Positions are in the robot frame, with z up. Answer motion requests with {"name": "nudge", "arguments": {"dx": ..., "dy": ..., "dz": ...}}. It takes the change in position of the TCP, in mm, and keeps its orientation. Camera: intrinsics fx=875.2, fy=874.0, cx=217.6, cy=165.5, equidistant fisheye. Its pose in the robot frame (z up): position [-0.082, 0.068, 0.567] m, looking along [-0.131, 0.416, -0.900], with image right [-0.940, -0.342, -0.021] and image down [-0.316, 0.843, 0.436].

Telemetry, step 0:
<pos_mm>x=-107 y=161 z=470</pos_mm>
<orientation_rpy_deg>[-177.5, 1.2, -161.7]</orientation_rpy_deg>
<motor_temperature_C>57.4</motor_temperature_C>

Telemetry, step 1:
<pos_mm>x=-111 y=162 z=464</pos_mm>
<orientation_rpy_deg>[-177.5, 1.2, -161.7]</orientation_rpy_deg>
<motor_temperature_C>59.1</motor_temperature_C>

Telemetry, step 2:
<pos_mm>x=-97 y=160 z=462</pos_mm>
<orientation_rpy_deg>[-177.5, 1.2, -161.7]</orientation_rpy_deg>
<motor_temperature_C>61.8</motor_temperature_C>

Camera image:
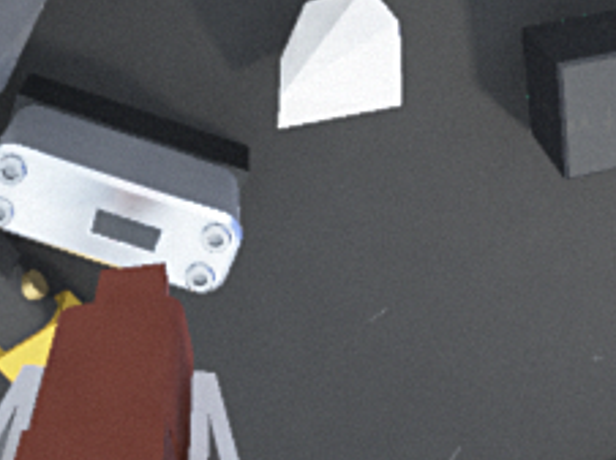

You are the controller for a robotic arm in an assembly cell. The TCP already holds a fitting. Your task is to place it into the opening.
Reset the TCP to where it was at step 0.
{"name": "nudge", "arguments": {"dx": -10, "dy": 1, "dz": 8}}
